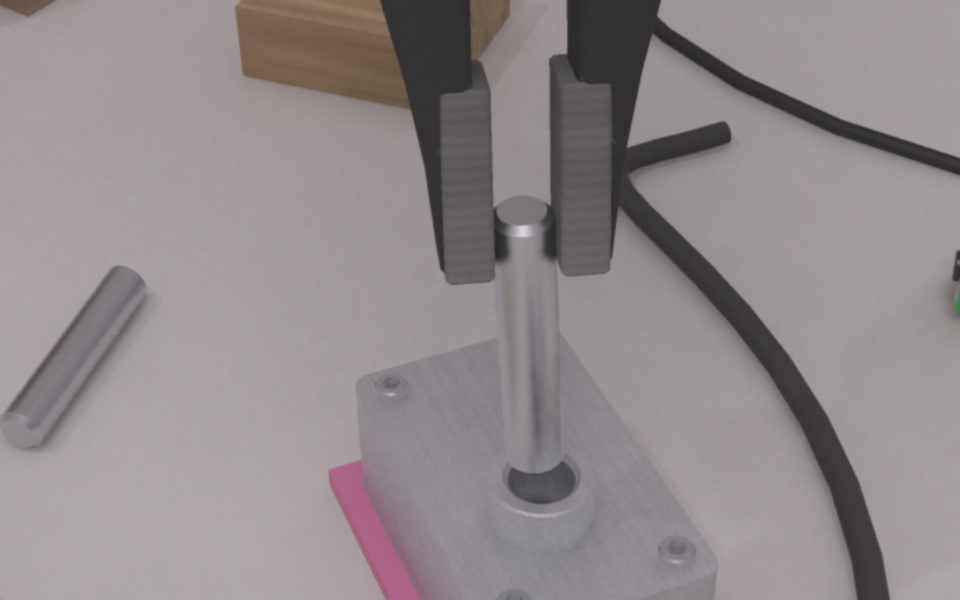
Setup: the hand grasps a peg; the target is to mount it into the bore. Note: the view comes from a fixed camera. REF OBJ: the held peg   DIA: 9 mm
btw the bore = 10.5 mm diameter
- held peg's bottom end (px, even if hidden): (535, 457)
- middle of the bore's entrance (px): (541, 475)
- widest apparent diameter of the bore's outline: 68 px
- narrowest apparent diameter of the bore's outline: 48 px
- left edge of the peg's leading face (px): (512, 457)
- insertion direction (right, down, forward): [0.01, 0.77, 0.64]
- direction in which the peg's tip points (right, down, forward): [0.06, 0.77, 0.64]
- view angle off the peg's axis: 45°
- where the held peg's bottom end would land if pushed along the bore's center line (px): (534, 475)

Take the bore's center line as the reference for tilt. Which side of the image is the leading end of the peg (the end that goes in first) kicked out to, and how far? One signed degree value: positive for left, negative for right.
-3°

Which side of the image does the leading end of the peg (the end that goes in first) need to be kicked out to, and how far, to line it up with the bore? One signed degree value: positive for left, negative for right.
3°

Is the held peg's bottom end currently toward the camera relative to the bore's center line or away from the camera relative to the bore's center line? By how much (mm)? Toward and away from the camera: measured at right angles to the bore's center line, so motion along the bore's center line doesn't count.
away, 0.1 mm

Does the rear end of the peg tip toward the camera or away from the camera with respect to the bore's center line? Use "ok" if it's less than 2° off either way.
ok
